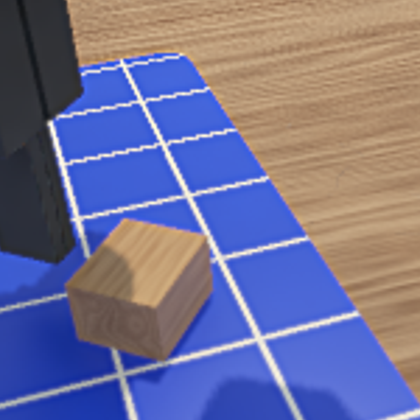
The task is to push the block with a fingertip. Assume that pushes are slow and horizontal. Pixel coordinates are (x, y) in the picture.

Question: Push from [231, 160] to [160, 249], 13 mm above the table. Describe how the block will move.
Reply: It slides along with almost no turn.
